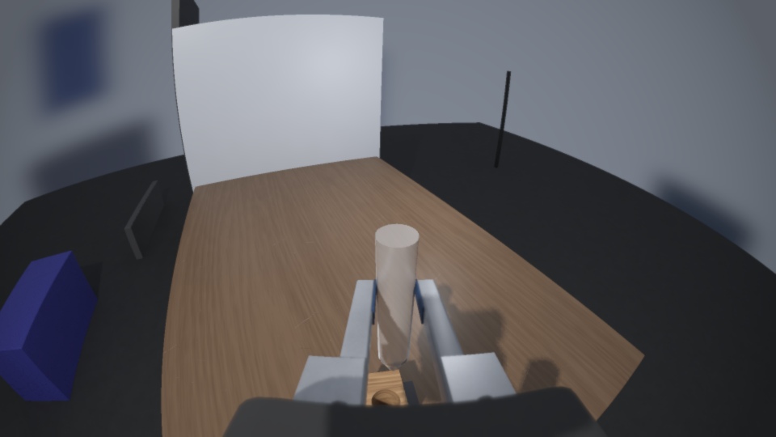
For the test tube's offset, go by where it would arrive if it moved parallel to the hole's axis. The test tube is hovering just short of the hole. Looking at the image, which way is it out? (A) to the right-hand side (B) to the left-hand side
A

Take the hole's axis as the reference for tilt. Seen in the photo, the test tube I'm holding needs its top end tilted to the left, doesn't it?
No

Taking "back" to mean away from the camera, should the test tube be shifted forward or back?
forward

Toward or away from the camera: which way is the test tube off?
Away from the camera
